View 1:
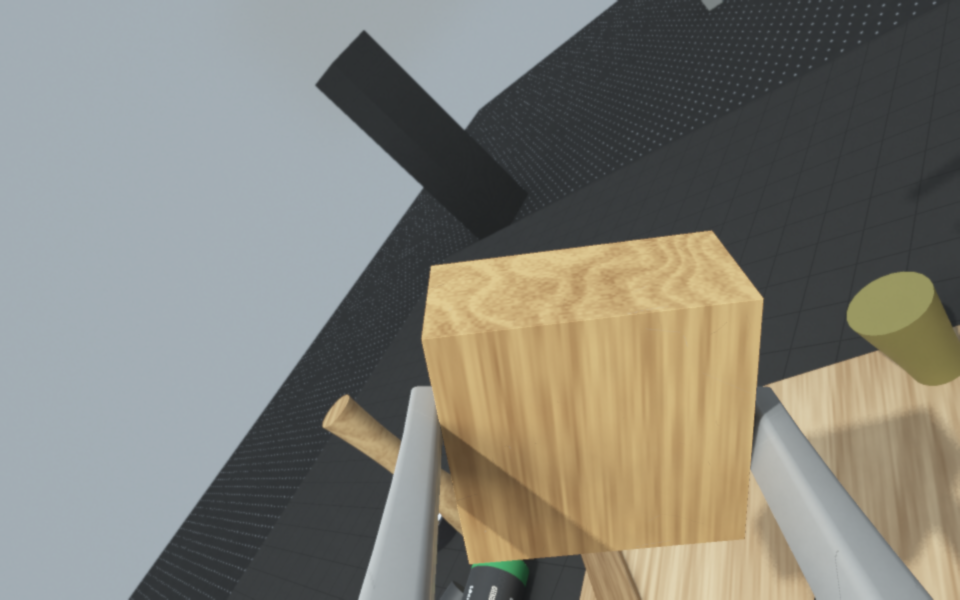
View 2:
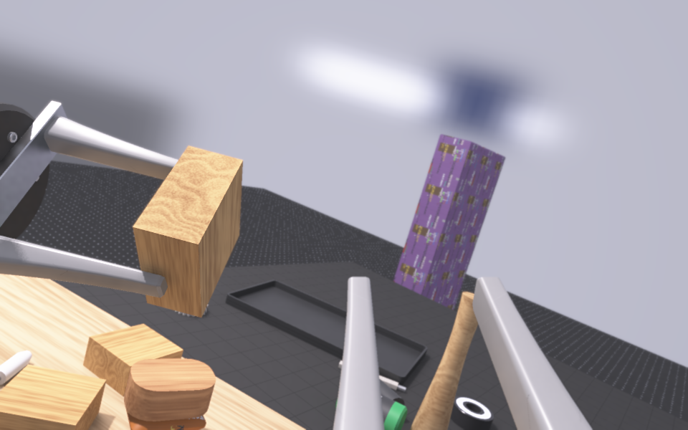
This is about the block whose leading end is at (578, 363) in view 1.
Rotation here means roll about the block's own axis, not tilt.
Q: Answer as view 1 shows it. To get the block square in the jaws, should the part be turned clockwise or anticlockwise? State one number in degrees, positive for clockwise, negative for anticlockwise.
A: 8

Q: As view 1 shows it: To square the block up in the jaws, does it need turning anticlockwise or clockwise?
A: clockwise

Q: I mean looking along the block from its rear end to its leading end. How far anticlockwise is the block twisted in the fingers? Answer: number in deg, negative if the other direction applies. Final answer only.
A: 8
